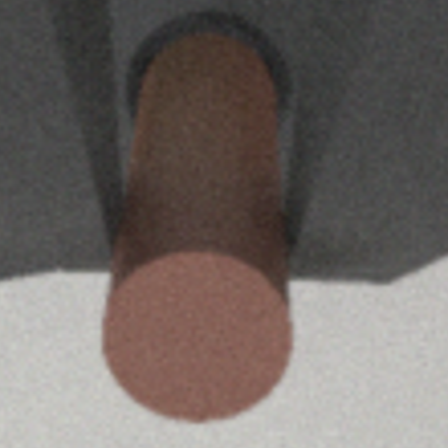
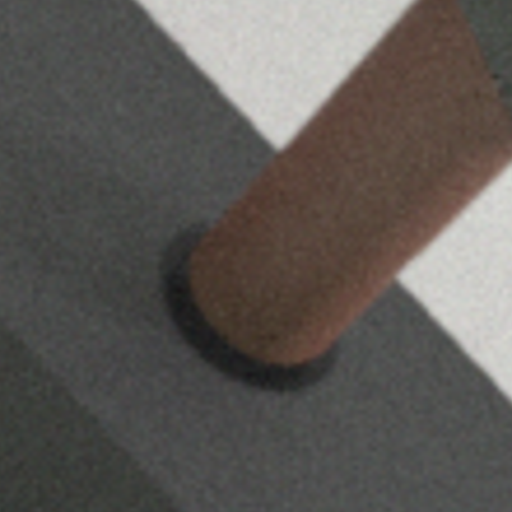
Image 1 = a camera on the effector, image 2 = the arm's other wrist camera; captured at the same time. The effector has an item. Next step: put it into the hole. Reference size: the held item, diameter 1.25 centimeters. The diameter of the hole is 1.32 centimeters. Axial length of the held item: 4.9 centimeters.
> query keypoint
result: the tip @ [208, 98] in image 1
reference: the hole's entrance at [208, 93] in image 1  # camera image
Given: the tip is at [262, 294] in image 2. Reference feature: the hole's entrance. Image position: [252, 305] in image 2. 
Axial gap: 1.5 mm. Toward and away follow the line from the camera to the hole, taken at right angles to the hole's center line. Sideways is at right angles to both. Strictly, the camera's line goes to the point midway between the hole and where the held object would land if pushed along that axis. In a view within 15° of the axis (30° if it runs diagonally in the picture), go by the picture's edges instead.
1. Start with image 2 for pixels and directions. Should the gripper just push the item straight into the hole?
Yes. It's lined up and straight, so push it straight in.
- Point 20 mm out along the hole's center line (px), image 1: [205, 169]
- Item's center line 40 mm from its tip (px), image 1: [199, 280]
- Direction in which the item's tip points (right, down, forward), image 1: [-0.01, -0.50, 0.86]
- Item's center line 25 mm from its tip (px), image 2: [450, 96]
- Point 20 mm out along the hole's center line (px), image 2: [397, 152]
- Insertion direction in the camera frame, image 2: [-0.61, 0.56, 0.56]
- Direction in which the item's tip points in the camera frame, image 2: [-0.61, 0.56, 0.56]
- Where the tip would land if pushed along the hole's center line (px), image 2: [252, 305]
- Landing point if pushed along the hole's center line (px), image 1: [208, 93]
